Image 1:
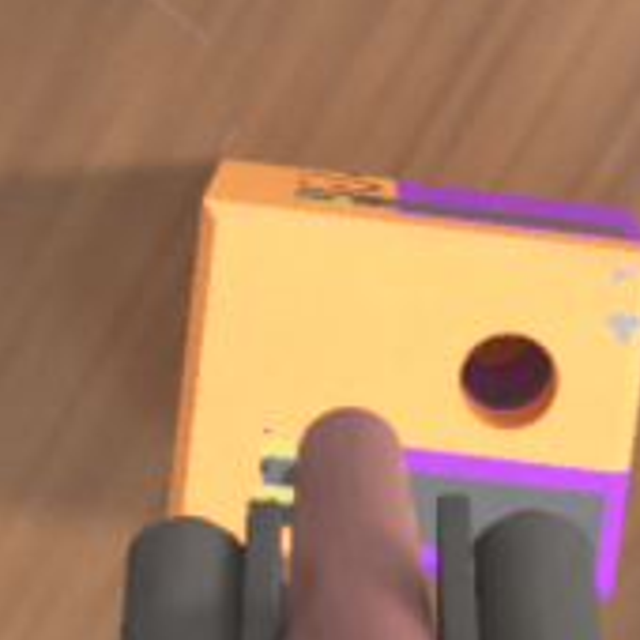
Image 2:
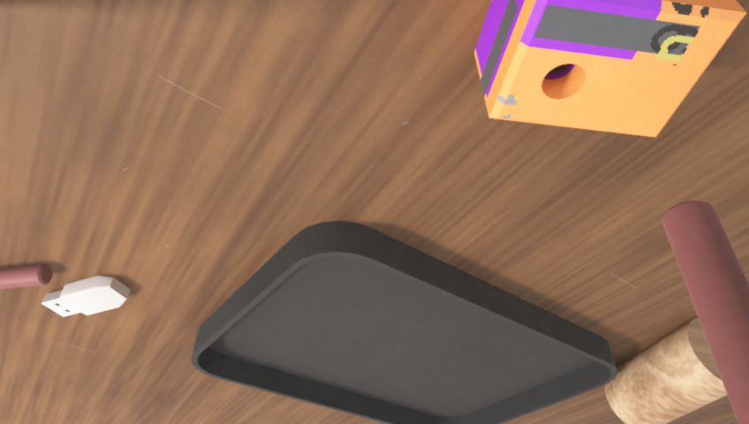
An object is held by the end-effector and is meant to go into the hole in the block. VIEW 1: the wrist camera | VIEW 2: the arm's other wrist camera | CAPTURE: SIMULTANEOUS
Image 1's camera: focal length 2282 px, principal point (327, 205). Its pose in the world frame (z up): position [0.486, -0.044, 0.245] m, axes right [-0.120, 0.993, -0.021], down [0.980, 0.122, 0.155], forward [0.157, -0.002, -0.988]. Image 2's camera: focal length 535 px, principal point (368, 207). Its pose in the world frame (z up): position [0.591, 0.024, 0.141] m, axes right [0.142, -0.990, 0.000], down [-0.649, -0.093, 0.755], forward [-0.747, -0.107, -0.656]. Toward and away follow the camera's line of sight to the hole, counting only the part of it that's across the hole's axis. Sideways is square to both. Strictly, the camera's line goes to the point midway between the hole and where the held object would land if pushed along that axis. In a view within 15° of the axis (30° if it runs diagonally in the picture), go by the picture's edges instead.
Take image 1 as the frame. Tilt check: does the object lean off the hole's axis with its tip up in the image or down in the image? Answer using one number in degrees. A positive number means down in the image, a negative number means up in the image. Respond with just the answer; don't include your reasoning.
+3.9

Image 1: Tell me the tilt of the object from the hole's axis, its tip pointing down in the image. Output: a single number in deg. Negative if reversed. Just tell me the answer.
+3.9

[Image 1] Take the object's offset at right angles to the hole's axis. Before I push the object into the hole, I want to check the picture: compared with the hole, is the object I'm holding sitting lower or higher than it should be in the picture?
higher

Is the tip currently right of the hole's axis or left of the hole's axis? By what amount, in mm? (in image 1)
left, 13.7 mm

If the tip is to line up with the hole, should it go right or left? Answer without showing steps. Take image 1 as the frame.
right

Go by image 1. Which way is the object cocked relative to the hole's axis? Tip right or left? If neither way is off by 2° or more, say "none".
none
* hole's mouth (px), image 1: (508, 381)
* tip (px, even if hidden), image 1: (349, 457)
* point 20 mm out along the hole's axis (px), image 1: (523, 439)
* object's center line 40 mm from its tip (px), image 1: (357, 597)
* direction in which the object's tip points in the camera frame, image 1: [0.00, -0.09, 1.00]
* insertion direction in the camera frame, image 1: [0.02, -0.16, 0.99]
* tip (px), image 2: (686, 212)
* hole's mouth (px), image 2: (563, 81)
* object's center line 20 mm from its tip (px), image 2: (731, 320)
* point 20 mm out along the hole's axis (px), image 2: (589, 147)
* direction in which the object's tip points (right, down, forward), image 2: [0.02, -0.80, 0.60]
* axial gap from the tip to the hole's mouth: 33.6 mm
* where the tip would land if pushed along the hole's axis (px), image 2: (624, 91)
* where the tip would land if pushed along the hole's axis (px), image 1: (353, 357)

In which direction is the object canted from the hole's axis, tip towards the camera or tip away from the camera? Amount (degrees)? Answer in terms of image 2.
towards, 2.4°

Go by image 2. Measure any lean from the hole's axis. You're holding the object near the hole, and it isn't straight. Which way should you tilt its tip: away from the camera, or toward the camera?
away
